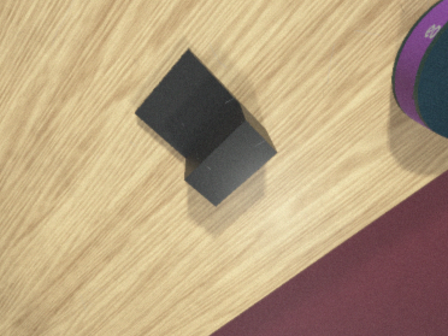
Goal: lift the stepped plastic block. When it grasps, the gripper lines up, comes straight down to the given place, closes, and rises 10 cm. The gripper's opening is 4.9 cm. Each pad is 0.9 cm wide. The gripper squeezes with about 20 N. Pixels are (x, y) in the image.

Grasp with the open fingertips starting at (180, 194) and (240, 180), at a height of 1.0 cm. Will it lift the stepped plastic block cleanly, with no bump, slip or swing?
No.
